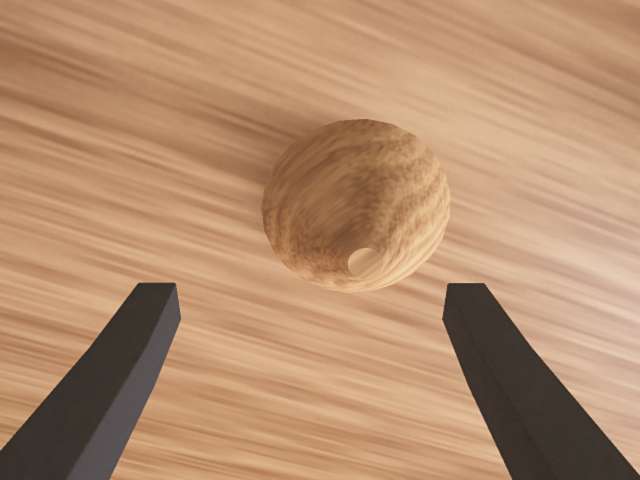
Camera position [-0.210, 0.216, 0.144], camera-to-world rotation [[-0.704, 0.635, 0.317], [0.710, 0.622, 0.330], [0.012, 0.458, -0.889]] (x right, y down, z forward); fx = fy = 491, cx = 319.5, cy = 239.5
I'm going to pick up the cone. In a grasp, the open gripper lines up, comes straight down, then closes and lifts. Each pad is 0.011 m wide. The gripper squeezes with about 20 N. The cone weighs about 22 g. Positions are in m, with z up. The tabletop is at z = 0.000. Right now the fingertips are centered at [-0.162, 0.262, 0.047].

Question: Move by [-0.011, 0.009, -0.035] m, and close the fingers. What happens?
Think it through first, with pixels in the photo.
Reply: Open fingertips: [256, 229] and [466, 230]
Their height above the table: 0.012 m
Way in: clear.
The fingers overlap it by 0.020 m from their tips.
They meet a corner or a slope.
That's too steep for friction to hold.
Answer: It slips out of the fingers as they lift.

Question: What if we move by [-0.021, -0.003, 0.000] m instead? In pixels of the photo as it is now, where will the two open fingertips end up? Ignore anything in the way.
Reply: [226, 239] and [509, 240]
